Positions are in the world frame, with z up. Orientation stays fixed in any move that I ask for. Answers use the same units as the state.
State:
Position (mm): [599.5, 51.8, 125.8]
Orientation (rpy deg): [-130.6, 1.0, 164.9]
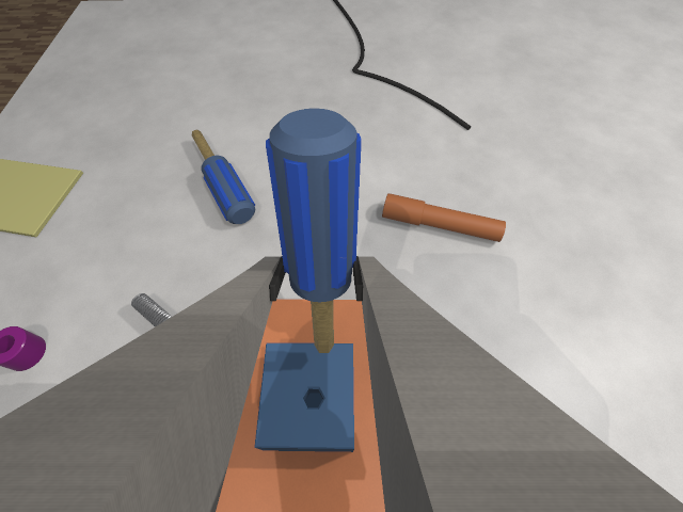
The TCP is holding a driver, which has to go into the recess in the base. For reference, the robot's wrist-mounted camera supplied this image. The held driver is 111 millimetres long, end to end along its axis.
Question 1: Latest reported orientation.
[-130.6, 1.0, 164.9]

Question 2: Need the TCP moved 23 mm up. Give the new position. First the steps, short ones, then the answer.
Now at [599.5, 51.8, 125.8]
Move by [0.0, 0.0, 23.0]
x: 599.5 + 0.0 = 599.5
y: 51.8 + 0.0 = 51.8
z: 125.8 + 23.0 = 148.8
Answer: [599.5, 51.8, 148.8]
